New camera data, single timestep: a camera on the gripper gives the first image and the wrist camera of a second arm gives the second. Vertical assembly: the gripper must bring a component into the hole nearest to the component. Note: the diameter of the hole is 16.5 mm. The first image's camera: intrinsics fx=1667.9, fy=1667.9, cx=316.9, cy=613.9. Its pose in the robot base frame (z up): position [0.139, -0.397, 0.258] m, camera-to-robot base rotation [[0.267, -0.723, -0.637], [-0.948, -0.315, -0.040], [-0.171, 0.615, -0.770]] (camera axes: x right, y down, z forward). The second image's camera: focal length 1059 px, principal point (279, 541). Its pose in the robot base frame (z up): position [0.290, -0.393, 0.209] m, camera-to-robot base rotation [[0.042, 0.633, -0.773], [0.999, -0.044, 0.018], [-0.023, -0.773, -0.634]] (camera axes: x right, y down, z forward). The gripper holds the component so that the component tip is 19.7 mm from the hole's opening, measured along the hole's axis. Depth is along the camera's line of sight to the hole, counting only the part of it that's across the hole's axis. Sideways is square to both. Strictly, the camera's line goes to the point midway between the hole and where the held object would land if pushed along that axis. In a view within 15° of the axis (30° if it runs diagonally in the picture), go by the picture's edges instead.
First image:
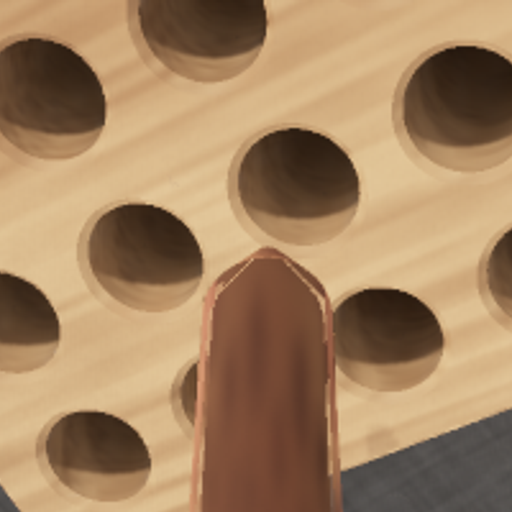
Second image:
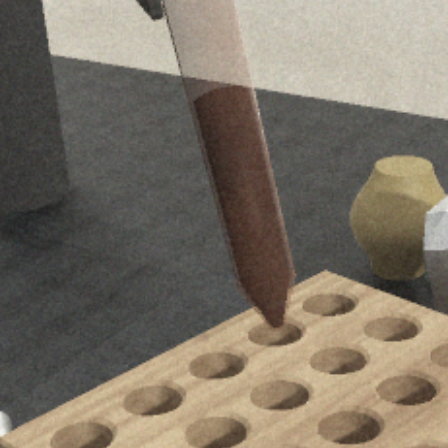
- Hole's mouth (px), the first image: (297, 192)
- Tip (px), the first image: (267, 260)
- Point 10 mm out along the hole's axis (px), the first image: (282, 225)
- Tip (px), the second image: (277, 327)
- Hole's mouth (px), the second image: (279, 391)
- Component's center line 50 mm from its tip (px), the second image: (232, 142)
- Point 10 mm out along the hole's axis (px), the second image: (278, 359)
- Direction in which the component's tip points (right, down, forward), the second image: [0.21, 0.73, 0.65]
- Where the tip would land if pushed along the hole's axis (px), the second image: (279, 391)
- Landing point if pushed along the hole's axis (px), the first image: (297, 192)
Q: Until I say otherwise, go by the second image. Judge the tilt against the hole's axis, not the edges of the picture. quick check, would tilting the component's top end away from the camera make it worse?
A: no
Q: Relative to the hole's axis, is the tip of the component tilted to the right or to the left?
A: Right
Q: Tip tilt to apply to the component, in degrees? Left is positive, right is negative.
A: +11°
